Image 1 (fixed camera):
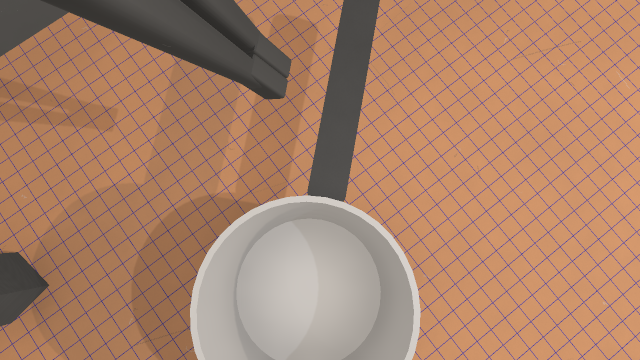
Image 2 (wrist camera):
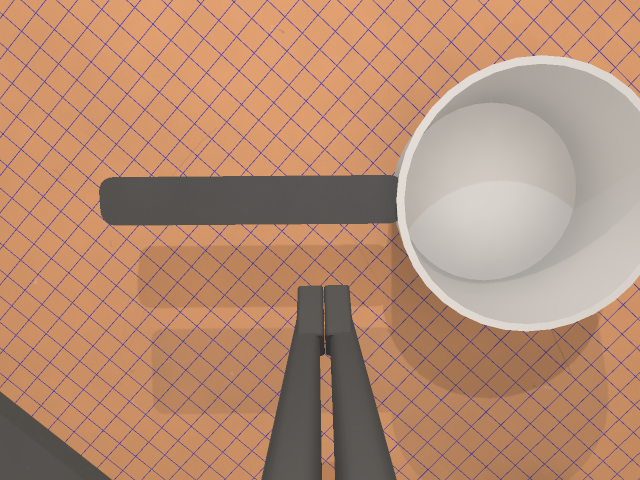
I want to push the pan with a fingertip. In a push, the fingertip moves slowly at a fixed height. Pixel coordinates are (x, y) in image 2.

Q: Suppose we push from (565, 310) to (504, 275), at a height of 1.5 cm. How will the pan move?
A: It slides, and turns clockwise by about 10° (seen from above).
